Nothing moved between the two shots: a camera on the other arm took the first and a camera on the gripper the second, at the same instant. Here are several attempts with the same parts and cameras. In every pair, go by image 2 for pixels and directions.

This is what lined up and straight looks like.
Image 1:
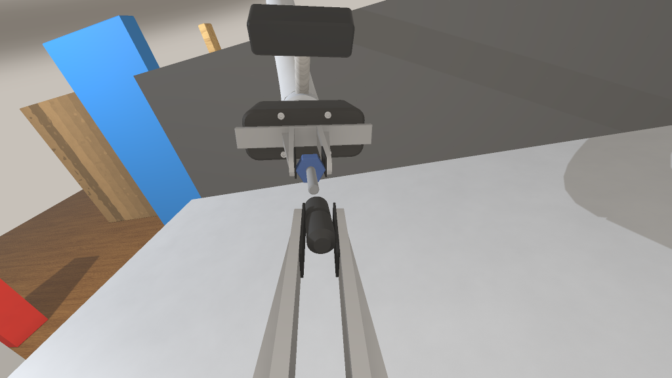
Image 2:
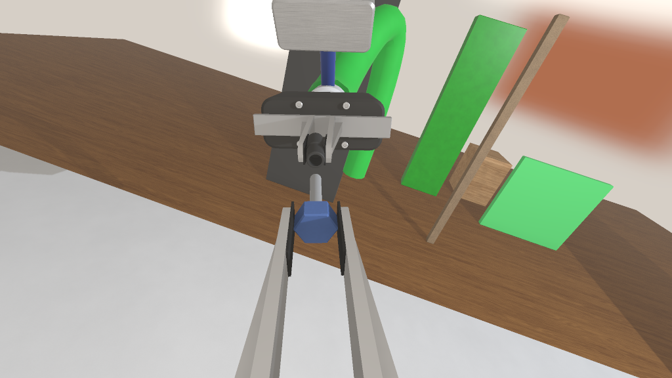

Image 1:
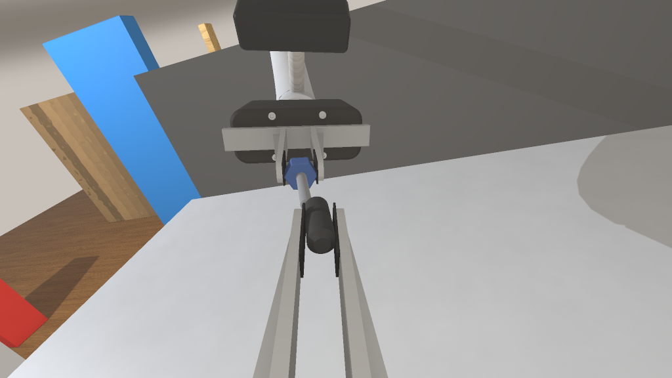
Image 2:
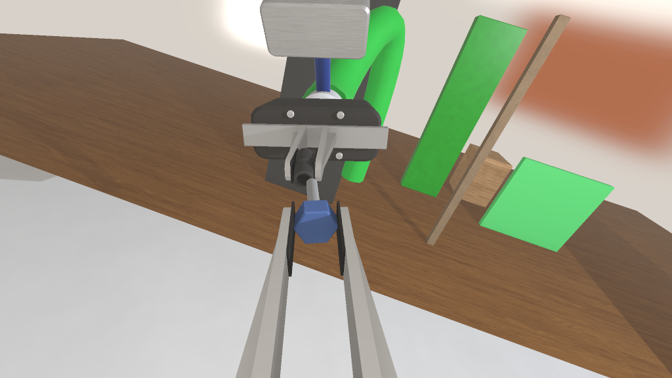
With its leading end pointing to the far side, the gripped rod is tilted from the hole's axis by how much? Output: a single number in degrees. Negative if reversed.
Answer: 5.3
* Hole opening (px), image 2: [303, 180]
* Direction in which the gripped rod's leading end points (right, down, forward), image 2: [-0.11, -0.49, 0.86]

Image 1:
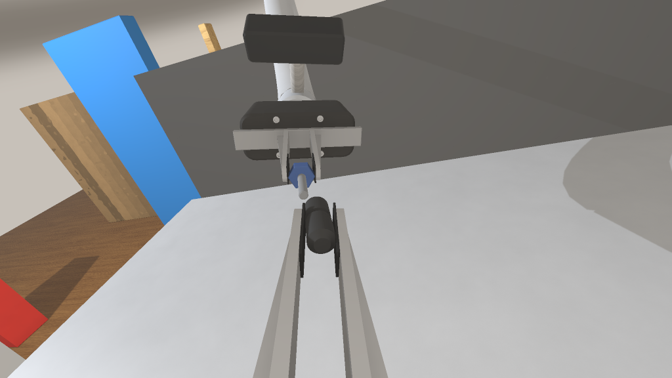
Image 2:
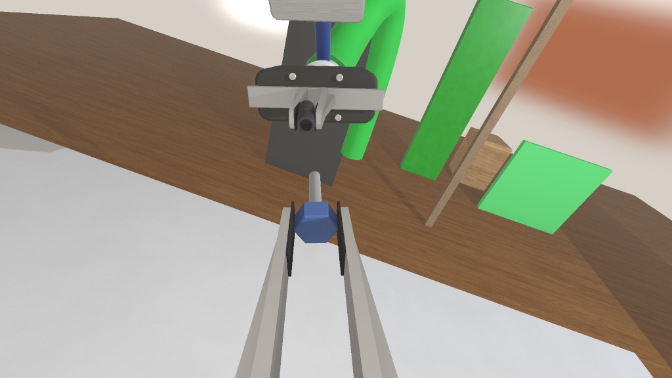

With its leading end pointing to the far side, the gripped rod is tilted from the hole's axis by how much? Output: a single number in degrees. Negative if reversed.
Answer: 0.0

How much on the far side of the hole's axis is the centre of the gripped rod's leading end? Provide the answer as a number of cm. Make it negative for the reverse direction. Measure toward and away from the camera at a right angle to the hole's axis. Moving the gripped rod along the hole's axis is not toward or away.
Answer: 0.86
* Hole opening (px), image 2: [305, 125]
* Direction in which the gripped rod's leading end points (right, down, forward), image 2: [-0.06, -0.61, 0.79]
